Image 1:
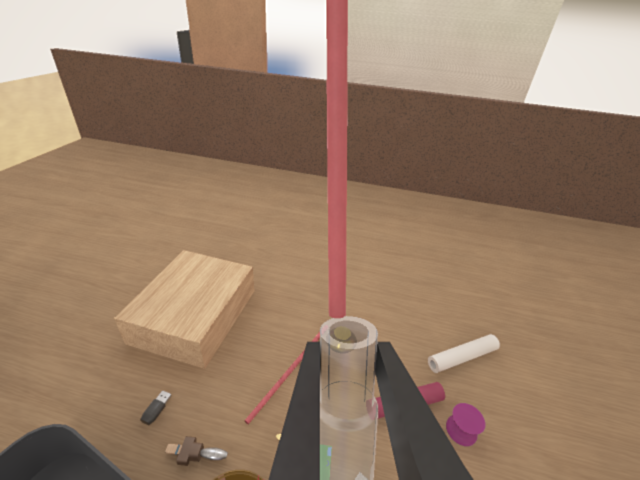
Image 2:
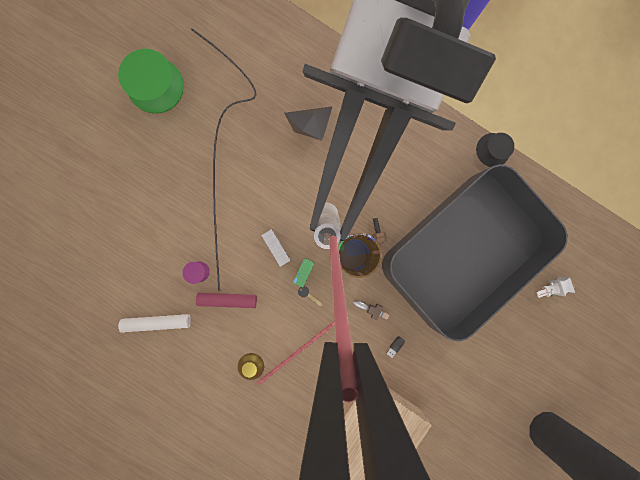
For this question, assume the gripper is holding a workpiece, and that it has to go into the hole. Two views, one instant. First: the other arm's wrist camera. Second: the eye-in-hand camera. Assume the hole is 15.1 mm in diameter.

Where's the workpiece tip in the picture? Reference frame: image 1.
(337, 314)

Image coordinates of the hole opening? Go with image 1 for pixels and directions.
(348, 331)

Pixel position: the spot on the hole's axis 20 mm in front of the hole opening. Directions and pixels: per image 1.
(350, 283)

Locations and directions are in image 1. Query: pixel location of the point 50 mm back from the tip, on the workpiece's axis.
(337, 176)

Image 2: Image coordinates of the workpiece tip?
(333, 239)

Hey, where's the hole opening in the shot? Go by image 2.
(327, 236)

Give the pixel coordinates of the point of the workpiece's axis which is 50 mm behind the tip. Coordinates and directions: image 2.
(335, 262)

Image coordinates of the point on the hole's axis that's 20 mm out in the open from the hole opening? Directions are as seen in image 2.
(327, 243)

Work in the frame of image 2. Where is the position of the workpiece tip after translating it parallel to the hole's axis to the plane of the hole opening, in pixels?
(332, 236)

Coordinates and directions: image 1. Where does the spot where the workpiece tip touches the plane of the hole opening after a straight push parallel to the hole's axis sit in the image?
(337, 333)

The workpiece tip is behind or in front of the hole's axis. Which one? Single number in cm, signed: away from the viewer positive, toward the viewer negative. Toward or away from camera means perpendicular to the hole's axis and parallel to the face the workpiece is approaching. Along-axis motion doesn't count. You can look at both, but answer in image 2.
0.08

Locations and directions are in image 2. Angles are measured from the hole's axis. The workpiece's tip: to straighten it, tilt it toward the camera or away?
Away, by 3°.

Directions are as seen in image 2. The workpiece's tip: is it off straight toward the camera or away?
Toward, by 3°.

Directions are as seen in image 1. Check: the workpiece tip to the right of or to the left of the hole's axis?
left

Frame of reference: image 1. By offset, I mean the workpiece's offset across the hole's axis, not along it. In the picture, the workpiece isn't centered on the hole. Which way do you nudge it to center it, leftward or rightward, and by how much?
Rightward, 4.3 mm

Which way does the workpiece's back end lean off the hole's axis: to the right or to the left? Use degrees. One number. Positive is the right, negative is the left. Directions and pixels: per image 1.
-1
